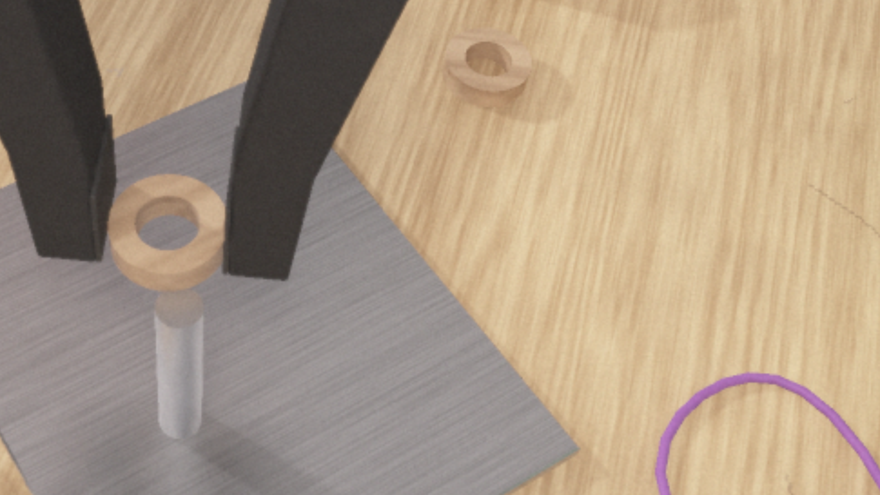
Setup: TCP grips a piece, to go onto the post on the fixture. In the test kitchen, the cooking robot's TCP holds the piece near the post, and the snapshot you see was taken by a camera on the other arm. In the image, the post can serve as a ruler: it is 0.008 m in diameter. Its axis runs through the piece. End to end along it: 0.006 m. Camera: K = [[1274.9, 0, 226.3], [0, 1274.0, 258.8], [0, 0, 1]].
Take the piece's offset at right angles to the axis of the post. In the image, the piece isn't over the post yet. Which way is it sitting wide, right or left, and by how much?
Left, 1.5 mm
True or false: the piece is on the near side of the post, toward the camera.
False
